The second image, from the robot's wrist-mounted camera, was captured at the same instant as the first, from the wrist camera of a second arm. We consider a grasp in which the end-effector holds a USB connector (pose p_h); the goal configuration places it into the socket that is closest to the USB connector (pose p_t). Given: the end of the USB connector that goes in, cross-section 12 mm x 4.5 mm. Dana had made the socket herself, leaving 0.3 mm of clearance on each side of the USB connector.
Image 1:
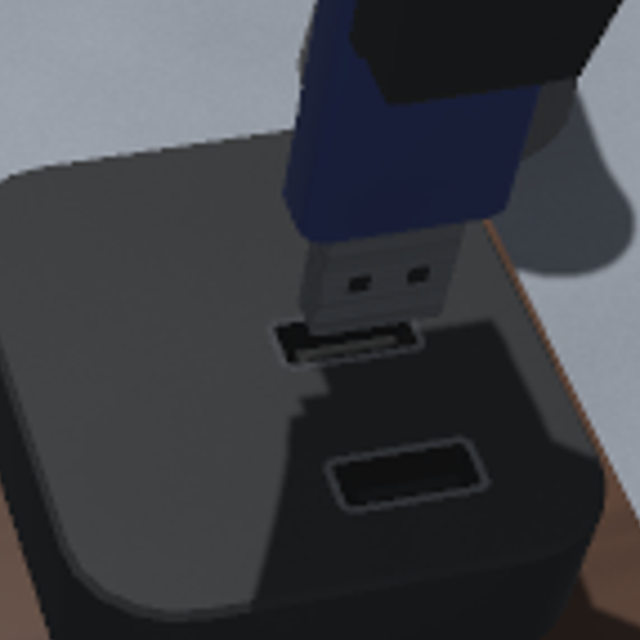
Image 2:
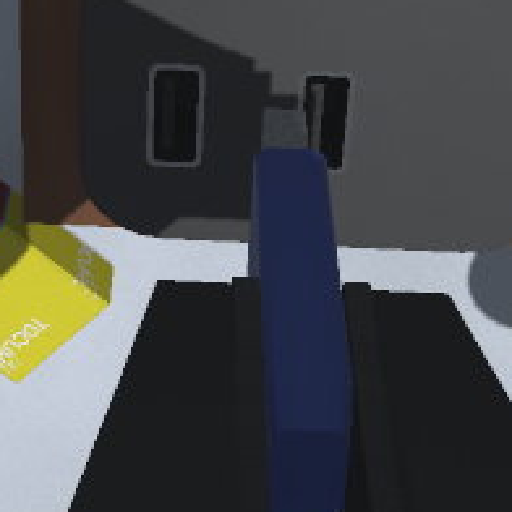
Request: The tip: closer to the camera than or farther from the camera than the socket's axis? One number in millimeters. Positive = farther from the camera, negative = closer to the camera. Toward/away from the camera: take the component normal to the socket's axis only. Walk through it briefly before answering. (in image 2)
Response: Image 2: tip at [280, 154], socket at [323, 123]
Image 1: tip at [369, 310], socket at [345, 335]
Let g be the gap along the axis, d the offset away from image 2's camera, and s the offset to the right in image 2
s ≈ -5.2 mm
In image 2 it looks 2.9 mm out along the axis: 0.54 g + 0.84 d + 0.02 s = 2.9
In image 1 it looks 1.5 mm across the axis (right is positive): 0.81 d - 0.59 s = 1.5
Solving: g = 8.6 mm, d = -1.9 mm
Final answer: -1.9

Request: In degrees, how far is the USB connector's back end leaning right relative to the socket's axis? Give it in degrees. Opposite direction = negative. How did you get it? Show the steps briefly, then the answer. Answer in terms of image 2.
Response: Tip at [280, 154]
30 mm back along its center line: [293, 338]
If it were straight, that would be at [293, 338]
The difference has a component of 0.0 px left
At about 10.95 px/mm, that's 0.0 / 10.95 = 0.0 mm
Its back end leans asin(0.0 / 30) = 0° that way
Final answer: 0

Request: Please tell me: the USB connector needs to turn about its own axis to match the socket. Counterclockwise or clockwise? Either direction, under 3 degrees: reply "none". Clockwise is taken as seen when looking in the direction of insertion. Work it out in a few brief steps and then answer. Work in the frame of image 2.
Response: Across its tip, its midline runs from [260, 153] to [301, 155]
Matched to the socket, that would run from [260, 153] to [301, 155]
So it's rolled about 0°
Final answer: none
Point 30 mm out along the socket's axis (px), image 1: [406, 64]
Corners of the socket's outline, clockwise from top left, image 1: [272, 326], [401, 305], [419, 344], [288, 366]
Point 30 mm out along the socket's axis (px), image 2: [344, 290]
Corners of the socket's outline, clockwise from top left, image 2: [305, 75], [350, 77], [341, 169], [298, 167]
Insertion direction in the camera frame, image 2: [0.05, -0.42, 0.91]
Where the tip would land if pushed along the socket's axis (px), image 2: [277, 112]
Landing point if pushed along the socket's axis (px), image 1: [352, 380]
